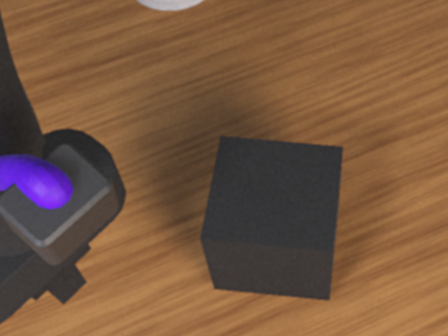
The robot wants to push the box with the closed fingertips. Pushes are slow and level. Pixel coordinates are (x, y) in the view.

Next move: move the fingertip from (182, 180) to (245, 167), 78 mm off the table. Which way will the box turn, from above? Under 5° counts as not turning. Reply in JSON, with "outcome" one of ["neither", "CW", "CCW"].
{"outcome": "CW"}
